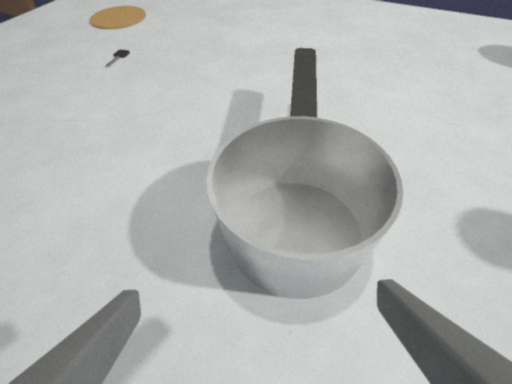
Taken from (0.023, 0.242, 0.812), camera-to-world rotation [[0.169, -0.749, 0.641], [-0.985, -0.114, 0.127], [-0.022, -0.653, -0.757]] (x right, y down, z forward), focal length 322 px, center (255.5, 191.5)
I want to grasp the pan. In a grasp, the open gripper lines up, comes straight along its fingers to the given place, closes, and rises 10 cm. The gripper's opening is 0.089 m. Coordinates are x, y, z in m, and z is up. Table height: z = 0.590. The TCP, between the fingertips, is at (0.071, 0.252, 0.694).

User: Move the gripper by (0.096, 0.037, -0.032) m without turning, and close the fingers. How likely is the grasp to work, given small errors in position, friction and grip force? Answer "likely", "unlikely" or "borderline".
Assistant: unlikely

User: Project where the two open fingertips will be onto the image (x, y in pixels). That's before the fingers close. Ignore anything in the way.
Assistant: (160, 171) and (295, 166)

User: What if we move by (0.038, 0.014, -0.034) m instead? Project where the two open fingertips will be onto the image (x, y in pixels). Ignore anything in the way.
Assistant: (162, 255) and (327, 248)

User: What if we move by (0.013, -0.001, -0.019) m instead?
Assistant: (166, 290) and (365, 282)
